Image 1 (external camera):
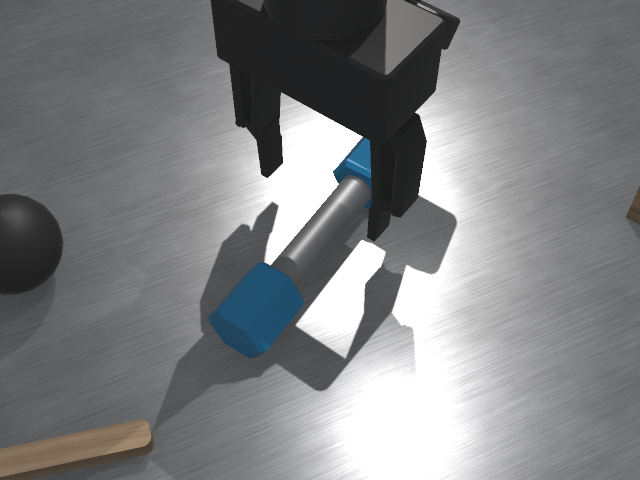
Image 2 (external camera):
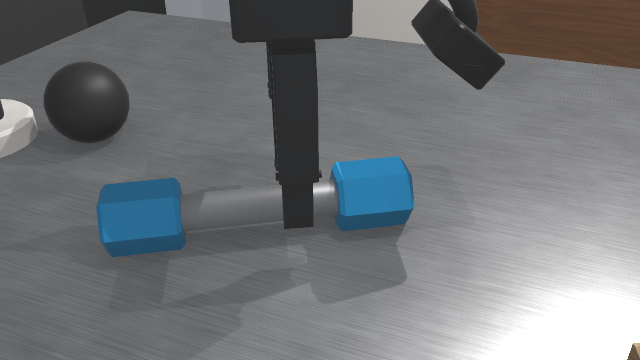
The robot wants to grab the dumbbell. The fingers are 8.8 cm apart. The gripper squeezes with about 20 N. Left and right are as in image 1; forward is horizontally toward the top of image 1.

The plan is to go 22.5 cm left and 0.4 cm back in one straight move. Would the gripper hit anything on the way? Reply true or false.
true
